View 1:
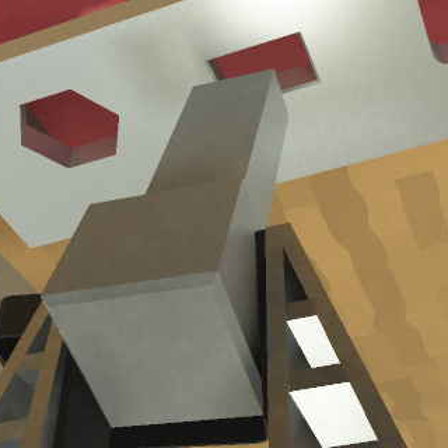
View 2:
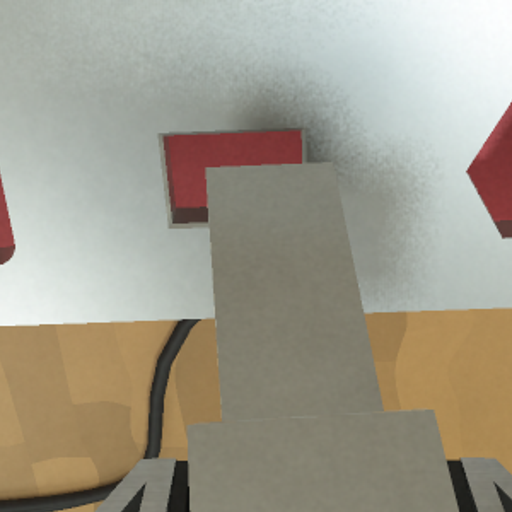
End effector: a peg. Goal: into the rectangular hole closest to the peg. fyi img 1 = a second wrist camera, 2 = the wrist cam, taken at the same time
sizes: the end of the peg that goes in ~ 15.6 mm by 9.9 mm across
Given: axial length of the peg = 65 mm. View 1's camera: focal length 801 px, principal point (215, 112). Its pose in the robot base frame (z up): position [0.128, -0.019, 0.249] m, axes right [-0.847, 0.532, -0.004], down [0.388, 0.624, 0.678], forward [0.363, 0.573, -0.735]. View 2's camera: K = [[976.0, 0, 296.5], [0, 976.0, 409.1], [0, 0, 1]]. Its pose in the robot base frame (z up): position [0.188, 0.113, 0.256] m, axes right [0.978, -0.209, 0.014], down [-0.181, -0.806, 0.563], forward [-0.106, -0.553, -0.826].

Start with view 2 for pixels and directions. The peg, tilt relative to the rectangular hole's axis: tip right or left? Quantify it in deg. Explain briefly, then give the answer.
Tip at (269, 193)
30 mm back along its center line: (292, 369)
If it were straight, that would be at (266, 307)
The difference has a component of 31.7 px right
At about 9.64 px/mm, that's 31.7 / 9.64 = 3.3 mm
Its rear end leans asin(3.3 / 30) = 6° that way, so its tip points left
So: 6 degrees left
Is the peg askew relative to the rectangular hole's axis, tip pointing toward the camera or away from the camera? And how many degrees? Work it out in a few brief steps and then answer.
If it were straight, the peg would be seen about 22° from end-on
It's seen about 38° from end-on
Its rear end leans 38 - 22 = 16° away from the camera, so its tip points toward the camera
So: 16 degrees toward
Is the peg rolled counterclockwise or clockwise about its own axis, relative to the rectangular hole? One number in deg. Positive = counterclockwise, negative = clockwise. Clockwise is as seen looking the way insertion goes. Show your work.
Across its tip, its midline runs from (213, 196) to (324, 191)
Matched to the rectangular hole, that would run from (213, 198) to (324, 189)
So it's rolled about 2° clockwise
So: -2
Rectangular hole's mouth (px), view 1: (263, 72)
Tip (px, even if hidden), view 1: (241, 99)
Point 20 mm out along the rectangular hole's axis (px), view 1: (267, 147)
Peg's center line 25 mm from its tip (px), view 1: (217, 173)
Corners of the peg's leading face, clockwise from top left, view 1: (199, 87), (271, 71), (284, 111), (213, 125)
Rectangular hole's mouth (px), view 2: (235, 179)
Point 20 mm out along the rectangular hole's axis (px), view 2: (228, 244)
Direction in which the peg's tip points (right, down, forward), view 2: [-0.10, -0.76, 0.64]
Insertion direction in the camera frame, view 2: [-0.01, -0.56, 0.83]
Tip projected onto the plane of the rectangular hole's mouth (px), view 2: (269, 177)
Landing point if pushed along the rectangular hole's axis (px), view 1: (241, 79)
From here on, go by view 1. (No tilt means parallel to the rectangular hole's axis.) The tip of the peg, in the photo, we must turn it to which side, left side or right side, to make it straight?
left
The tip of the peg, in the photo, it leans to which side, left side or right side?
right
